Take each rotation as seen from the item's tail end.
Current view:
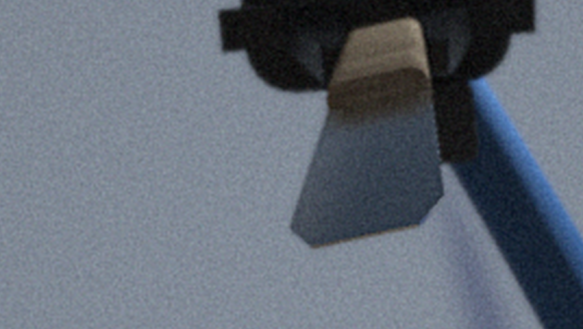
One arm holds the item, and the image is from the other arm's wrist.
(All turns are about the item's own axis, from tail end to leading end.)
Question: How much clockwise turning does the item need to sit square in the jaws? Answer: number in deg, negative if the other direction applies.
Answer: -10
